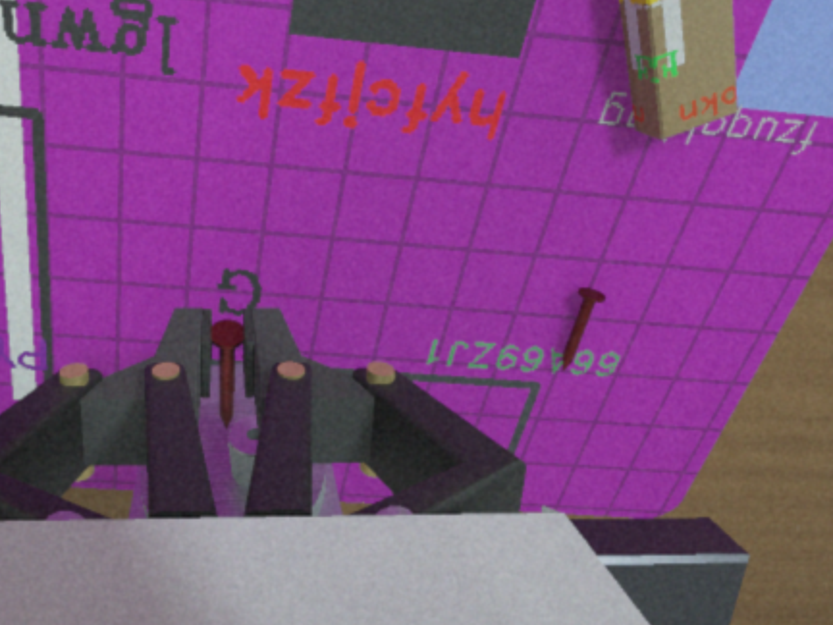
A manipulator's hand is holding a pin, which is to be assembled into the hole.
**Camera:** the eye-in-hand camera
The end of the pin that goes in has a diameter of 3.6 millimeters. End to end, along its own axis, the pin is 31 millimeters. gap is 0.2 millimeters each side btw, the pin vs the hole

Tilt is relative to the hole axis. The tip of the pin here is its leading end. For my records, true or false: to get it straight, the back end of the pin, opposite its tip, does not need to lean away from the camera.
False

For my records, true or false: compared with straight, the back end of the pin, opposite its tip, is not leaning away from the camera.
True

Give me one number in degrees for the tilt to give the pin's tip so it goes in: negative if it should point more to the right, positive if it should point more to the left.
-5°

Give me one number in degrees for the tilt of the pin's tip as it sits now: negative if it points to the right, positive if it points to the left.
+5°

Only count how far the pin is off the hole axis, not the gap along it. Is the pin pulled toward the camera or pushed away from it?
pulled

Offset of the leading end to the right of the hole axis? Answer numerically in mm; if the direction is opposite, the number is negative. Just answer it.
-6.7

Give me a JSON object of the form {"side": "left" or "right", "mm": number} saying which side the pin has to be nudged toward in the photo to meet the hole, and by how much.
{"side": "right", "mm": 6.7}
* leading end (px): (226, 427)
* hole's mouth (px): (254, 434)
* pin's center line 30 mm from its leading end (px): (227, 337)
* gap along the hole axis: 7.7 mm
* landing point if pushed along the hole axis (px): (229, 451)
